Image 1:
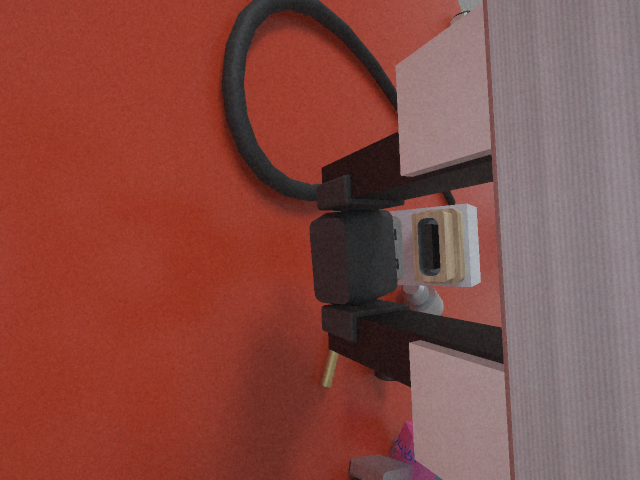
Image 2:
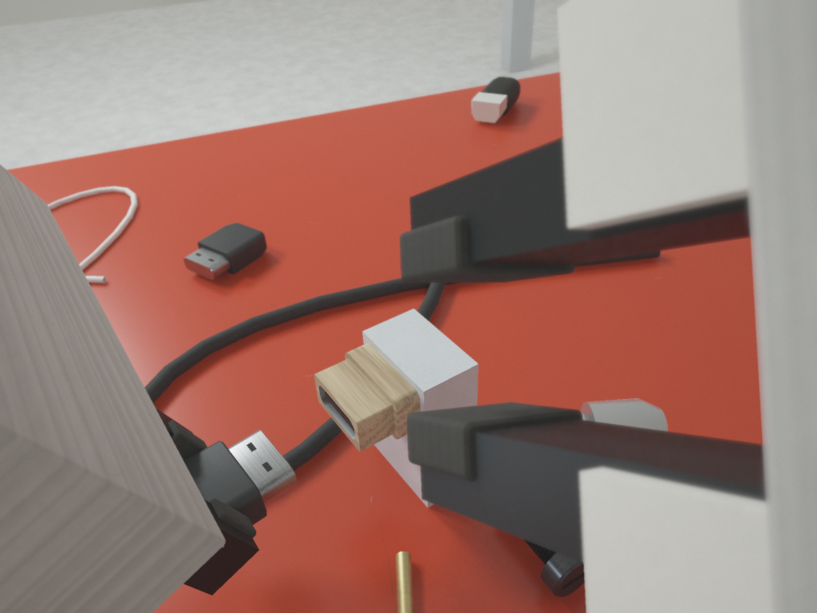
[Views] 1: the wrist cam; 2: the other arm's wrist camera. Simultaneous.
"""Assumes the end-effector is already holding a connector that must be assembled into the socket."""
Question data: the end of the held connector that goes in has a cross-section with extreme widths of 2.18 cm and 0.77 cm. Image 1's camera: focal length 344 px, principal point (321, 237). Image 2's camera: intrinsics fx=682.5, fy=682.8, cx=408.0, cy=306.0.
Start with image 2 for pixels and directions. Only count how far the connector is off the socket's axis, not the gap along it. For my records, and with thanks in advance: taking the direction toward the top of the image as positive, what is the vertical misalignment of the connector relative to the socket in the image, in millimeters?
-3.8 mm
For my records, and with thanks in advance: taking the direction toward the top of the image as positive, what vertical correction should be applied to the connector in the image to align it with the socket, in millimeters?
+3.8 mm
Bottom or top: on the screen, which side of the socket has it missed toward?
bottom
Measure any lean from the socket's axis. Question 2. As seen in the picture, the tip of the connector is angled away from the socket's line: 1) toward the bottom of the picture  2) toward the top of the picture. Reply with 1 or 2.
2
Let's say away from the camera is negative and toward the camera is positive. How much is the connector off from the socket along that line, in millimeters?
-4.4 mm
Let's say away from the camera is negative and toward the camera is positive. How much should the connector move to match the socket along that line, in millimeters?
+4.4 mm
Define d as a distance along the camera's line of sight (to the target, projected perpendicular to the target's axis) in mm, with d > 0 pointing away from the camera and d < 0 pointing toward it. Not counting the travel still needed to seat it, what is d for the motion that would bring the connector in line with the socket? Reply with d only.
-4.4
